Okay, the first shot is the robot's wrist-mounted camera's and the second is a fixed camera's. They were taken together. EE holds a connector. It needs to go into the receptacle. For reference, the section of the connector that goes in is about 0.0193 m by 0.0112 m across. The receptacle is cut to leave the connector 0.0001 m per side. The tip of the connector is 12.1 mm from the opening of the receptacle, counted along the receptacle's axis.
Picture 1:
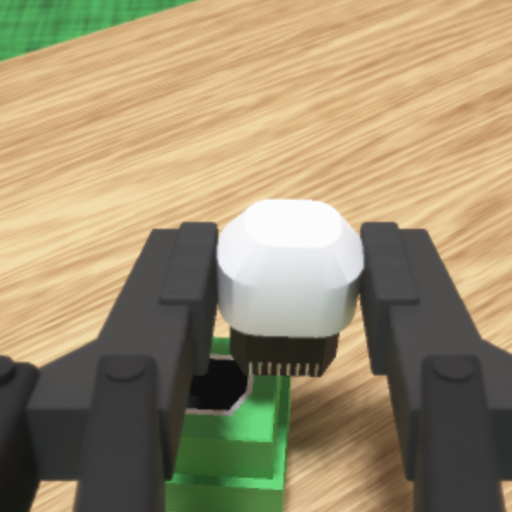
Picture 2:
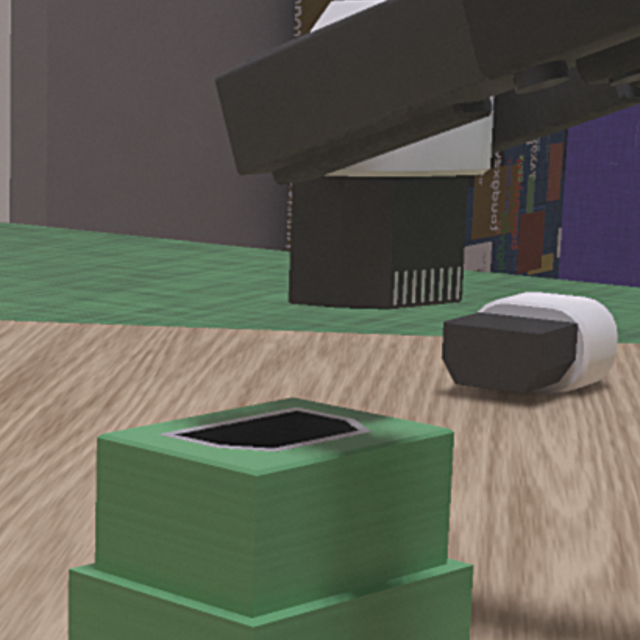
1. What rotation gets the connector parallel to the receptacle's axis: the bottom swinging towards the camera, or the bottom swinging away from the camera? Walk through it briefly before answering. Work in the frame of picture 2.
Bottom at (383, 302)
10 mm back along its center line: (387, 211)
If it were straight, that would be at (387, 212)
The difference has a component of 0.7 px away from the camera
At about 1.06 px/mm, that's 0.7 / 1.06 = 0.7 mm
Its top leans asin(0.7 / 10) = 4° that way, so its bottom points towards the camera
Answer: Away
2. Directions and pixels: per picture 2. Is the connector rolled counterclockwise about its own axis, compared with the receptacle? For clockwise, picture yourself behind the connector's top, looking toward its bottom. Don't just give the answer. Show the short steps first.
Across its bottom, its midline runs from (341, 299) to (426, 306)
Matched to the receptacle, that would run from (343, 298) to (424, 306)
So it's rolled about 4° counterclockwise
Answer: Yes
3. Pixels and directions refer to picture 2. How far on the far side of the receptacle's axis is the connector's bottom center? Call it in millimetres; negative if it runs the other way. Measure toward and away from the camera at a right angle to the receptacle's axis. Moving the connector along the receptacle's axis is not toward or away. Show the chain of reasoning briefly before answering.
Picture 2: bottom at (383, 302), receptacle at (276, 431)
Picture 1: bottom at (283, 351), receptacle at (197, 382)
Let g be the gap along the axis, d the offset away from picture 2's camera, and s the offset to the right in picture 2
s ≈ 10.8 mm
In picture 2 it looks 14.5 mm out along the axis: 0.98 g + 0.21 d - 0.01 s = 14.5
In picture 1 it looks 16.2 mm across the axis (right is positive): 0.91 d + 0.41 s = 16.2
Solving: g = 12.1 mm, d = 12.9 mm
Answer: 12.9
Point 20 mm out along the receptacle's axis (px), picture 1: (187, 320)
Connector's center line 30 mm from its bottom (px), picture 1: (292, 233)
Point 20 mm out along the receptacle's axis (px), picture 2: (282, 244)
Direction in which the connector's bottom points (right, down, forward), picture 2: [0.00, 0.99, 0.17]
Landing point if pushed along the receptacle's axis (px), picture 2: (378, 410)
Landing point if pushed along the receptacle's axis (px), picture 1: (283, 387)
